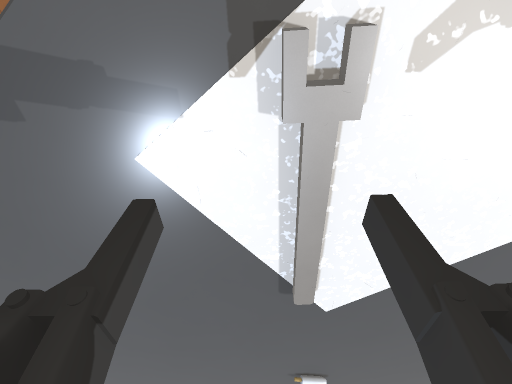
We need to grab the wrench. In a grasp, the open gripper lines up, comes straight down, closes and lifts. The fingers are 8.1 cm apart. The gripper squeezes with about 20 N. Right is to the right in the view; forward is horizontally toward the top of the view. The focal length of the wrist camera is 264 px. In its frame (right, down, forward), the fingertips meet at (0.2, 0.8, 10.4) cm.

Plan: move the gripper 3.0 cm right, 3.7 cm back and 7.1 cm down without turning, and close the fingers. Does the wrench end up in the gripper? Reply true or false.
true

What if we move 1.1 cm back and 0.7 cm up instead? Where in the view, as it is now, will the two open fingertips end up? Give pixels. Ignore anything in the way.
(160, 247) and (365, 243)

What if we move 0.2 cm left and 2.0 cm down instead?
(168, 185) and (345, 181)

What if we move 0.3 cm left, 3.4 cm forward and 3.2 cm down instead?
(156, 102) and (353, 97)

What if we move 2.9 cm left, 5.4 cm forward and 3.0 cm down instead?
(70, 47) and (294, 39)
